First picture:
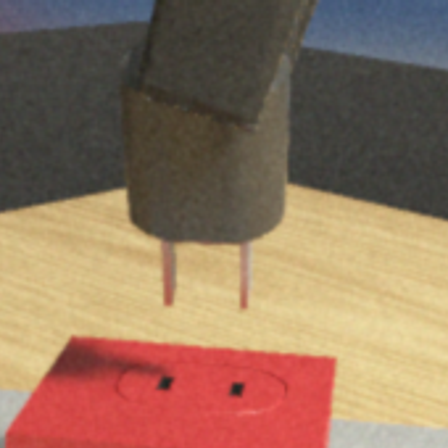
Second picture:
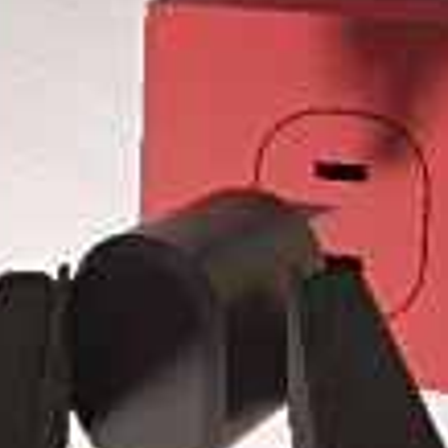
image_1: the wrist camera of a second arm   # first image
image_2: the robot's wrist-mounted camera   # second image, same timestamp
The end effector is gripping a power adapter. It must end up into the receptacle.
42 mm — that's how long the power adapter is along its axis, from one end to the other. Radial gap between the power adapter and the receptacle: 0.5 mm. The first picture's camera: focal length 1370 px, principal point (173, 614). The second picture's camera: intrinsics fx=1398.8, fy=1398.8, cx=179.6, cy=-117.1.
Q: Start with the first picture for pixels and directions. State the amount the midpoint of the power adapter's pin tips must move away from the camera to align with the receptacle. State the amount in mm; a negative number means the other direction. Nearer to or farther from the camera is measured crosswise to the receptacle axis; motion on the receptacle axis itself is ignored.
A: 1.5
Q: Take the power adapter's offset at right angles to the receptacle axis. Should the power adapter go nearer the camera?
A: No
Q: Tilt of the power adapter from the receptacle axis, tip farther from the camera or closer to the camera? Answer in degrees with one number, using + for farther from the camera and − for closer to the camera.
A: 18
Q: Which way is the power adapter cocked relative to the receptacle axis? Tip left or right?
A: Right
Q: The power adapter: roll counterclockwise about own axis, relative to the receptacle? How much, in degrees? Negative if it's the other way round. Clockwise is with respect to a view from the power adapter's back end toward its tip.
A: 2
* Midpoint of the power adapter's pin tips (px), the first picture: (207, 298)
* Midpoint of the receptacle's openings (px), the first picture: (201, 386)
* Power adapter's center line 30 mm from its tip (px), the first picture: (205, 133)
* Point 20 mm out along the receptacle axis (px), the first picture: (206, 273)
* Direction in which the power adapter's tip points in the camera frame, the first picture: [0.03, 0.67, 0.74]
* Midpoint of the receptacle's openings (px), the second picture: (339, 217)
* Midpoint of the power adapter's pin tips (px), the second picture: (313, 258)
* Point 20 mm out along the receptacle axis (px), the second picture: (322, 264)
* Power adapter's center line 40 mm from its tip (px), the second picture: (145, 357)
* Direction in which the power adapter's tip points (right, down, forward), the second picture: [0.51, -0.02, 0.86]
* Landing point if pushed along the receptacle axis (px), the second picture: (328, 221)
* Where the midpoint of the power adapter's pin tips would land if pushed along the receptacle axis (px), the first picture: (203, 389)
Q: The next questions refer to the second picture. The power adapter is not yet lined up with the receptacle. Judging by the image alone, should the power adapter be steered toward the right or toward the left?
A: Toward the right
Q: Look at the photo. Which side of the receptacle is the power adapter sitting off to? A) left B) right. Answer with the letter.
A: A
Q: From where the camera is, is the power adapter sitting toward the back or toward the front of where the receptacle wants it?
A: back
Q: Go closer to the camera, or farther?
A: Closer.
